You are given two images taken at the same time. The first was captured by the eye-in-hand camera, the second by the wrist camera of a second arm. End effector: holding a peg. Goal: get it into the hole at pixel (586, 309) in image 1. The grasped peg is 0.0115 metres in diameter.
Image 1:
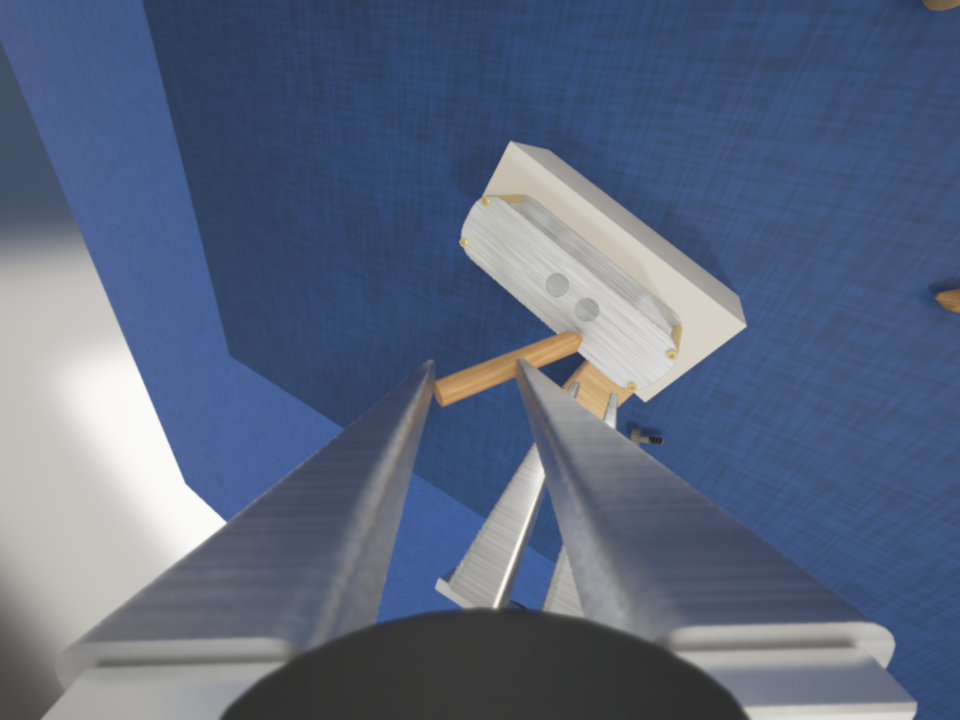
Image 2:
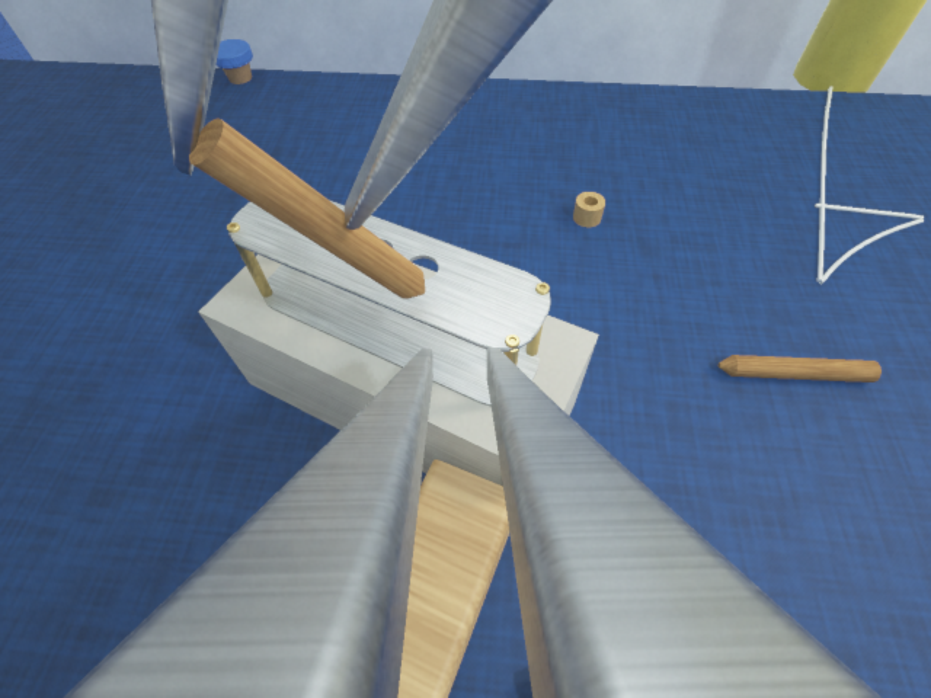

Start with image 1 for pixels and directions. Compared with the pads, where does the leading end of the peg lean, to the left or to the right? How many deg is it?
right, 62°
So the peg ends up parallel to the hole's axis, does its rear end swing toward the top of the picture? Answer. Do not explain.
yes
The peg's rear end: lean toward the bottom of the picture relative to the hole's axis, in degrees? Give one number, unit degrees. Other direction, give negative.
8
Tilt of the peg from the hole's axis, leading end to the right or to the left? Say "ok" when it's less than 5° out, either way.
right
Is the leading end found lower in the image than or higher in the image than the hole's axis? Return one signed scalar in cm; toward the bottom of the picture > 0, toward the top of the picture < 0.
1.4
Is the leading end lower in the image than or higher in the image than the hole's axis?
lower
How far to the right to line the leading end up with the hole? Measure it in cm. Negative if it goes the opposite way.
0.0
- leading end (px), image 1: x=581, y=337
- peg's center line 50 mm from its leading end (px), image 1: x=496, y=371
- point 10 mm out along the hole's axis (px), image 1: x=581, y=315
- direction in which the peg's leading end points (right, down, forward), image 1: [0.88, -0.33, 0.35]
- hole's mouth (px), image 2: x=421, y=267
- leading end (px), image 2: x=422, y=291
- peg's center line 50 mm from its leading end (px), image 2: x=309, y=213
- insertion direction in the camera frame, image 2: [0.01, 0.56, 0.83]
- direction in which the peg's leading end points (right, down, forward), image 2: [0.52, 0.32, 0.79]
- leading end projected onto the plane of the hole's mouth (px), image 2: x=422, y=296
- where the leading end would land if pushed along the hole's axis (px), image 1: x=582, y=335
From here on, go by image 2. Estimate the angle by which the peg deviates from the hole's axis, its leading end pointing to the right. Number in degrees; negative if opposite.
32
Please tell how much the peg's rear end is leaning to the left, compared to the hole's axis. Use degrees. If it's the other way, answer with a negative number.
32
